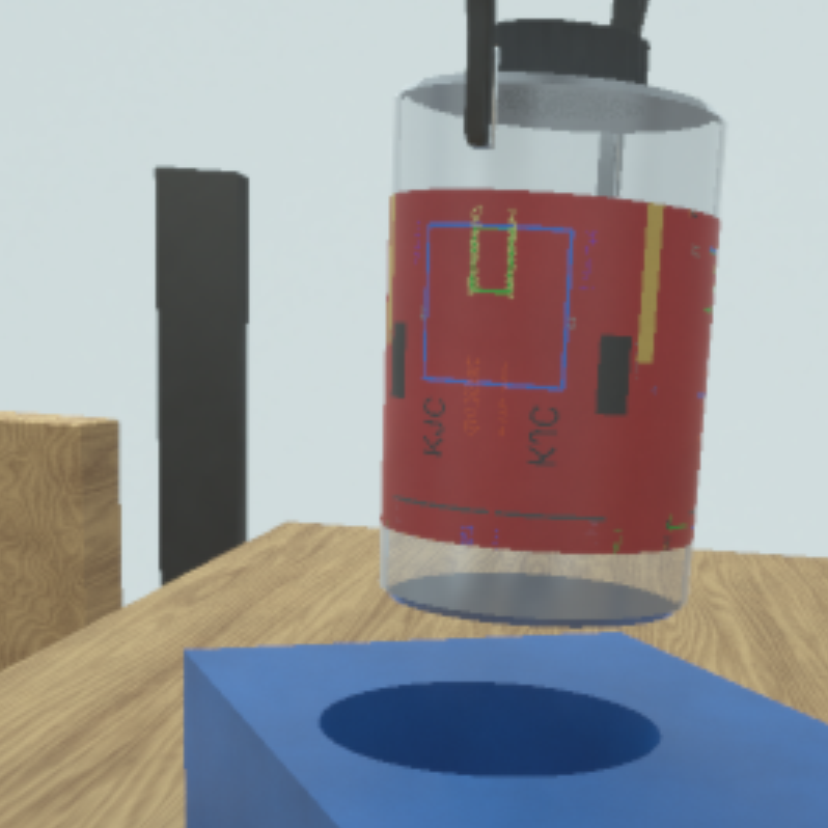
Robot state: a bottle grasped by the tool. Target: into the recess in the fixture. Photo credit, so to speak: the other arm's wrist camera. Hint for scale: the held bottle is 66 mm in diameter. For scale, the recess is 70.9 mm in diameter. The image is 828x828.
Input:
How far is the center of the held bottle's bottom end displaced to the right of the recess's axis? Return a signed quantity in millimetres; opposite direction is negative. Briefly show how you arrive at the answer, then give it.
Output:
Bottom at [534, 597], recess at [491, 723]
Gap along the axis ≈ 24.7 mm
Pushed straight in, it lands at [527, 708]
Its miss has a component of 35.1 px to the right
Scale that way ≈ 4.68 px/mm
Offset = 35.1 / 4.68 = 7.5 mm
=> 7.5
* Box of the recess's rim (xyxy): [319, 681, 659, 776]
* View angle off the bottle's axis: 80°
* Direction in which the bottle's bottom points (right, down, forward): [-0.07, 0.97, 0.24]
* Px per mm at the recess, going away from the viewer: 1.3
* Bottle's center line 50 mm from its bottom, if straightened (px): [547, 358]
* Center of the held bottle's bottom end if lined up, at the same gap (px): [497, 607]
